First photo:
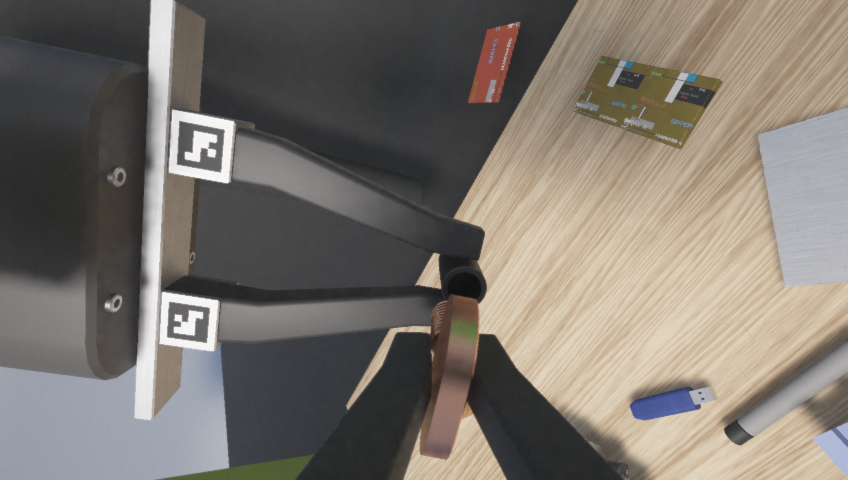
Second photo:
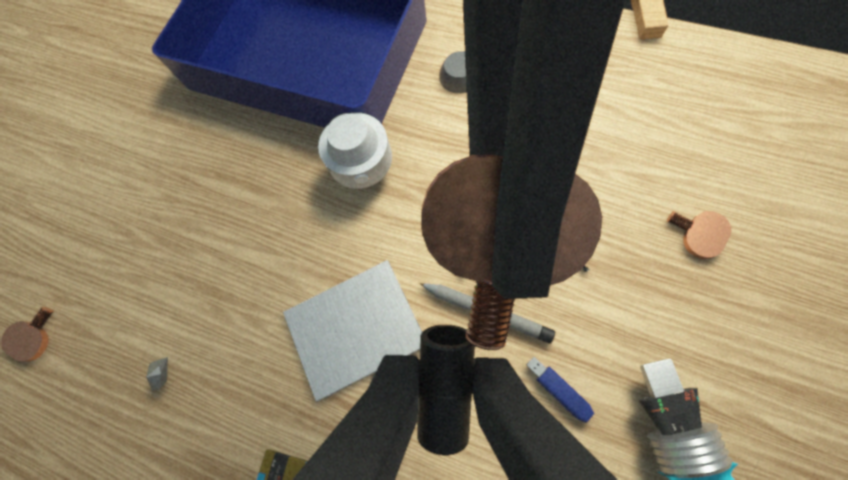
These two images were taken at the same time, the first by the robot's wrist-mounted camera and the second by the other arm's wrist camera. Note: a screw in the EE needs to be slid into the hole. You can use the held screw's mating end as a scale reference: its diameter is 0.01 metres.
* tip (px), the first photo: [448, 314]
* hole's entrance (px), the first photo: [464, 288]
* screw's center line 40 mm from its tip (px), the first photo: [447, 406]
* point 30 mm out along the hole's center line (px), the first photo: [476, 333]
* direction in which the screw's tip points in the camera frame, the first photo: [0.05, -0.33, 0.94]
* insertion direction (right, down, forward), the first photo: [0.00, -0.23, 0.97]
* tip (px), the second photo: [485, 340]
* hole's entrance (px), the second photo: [447, 335]
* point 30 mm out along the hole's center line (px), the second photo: [453, 216]
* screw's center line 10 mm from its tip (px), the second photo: [492, 302]
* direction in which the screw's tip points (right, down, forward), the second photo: [-0.14, 0.95, 0.27]
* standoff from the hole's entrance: 1 mm
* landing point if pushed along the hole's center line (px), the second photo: [485, 342]
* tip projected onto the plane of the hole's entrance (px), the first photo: [447, 313]
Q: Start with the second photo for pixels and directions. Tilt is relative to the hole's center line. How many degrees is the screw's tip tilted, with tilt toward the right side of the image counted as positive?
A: -6°
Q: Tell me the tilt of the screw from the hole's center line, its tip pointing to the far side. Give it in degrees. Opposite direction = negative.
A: 1
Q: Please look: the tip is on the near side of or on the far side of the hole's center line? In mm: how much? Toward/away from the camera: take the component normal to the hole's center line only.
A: near side, 2 mm
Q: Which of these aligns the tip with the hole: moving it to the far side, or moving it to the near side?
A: far side
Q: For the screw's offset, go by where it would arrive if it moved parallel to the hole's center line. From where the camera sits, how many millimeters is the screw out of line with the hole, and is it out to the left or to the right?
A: 9 mm, to the right
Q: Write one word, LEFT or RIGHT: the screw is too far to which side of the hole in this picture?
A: RIGHT
